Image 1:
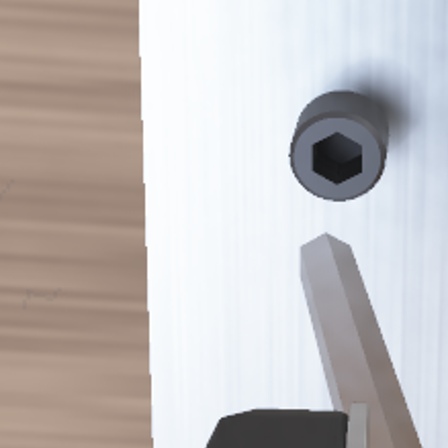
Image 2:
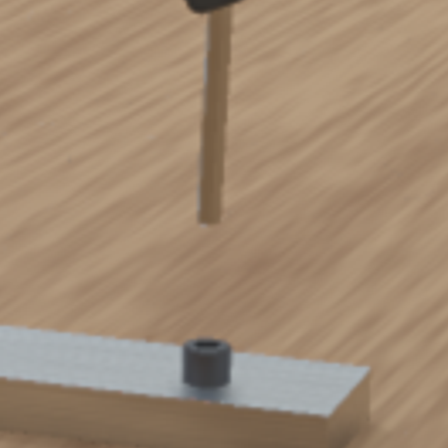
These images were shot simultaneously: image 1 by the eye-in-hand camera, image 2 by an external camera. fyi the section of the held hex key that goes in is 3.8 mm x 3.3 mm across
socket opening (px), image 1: (337, 158)
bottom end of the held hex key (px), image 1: (324, 258)
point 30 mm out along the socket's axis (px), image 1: (299, 331)
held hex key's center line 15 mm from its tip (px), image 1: (350, 344)
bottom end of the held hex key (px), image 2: (208, 221)
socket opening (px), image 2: (207, 344)
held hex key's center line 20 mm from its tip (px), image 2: (215, 94)
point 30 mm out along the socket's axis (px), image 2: (213, 144)
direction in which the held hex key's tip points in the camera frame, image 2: [-0.05, 0.88, 0.47]
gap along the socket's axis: 18.6 mm
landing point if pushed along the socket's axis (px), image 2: (204, 345)
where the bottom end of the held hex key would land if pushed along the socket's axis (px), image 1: (344, 161)
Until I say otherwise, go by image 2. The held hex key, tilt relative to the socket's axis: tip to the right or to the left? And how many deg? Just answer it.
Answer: 1° left
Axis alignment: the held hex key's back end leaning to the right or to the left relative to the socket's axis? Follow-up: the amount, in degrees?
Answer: 1° right
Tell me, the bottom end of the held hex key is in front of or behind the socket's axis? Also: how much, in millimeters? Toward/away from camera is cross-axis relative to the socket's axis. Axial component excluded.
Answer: 0.5 mm in front
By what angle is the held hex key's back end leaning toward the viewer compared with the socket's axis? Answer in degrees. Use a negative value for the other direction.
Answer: +11
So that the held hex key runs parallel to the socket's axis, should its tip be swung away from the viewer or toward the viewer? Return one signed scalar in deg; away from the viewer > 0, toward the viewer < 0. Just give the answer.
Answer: -11
